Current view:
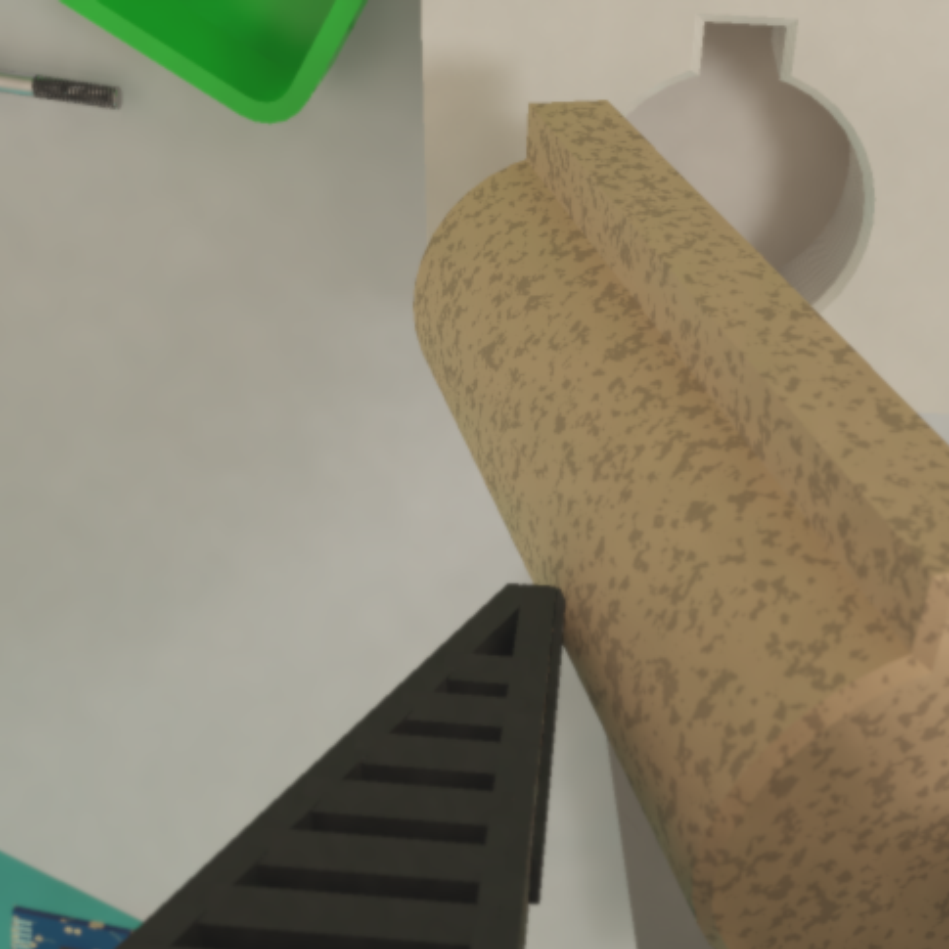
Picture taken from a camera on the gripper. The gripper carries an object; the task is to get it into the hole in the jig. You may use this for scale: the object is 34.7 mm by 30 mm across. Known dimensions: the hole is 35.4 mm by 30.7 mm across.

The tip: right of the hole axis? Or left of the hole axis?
Left
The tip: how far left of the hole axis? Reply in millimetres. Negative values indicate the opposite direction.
18.1
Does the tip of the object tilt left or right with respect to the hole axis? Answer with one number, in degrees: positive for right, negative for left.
-20.9
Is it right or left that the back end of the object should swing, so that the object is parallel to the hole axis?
Left
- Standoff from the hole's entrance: 15.9 mm
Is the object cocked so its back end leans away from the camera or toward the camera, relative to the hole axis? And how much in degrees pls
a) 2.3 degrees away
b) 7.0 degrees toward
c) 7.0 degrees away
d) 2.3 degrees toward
a
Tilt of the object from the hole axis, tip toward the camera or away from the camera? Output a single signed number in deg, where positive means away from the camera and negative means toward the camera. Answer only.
-2.3
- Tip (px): [553, 291]
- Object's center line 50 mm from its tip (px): [748, 576]
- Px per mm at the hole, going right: 9.1
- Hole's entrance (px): [725, 215]
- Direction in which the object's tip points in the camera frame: [-0.31, -0.59, 0.75]
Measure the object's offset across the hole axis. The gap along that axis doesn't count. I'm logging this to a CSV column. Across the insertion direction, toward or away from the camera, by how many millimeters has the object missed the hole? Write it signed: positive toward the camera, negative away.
-2.3
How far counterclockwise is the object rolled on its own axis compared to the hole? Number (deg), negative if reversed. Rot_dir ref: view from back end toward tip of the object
-1.2
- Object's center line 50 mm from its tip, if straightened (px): [509, 574]
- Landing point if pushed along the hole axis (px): [562, 232]
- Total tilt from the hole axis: 21.0 degrees
